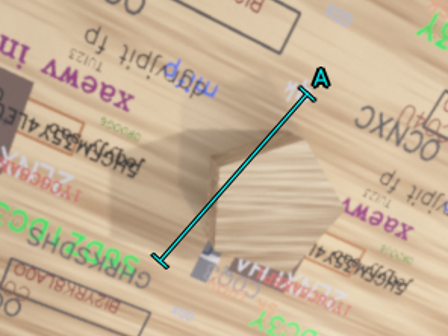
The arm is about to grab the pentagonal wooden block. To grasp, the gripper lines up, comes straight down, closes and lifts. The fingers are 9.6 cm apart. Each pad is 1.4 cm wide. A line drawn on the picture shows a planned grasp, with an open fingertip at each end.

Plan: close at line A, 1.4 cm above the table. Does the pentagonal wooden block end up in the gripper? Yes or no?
No
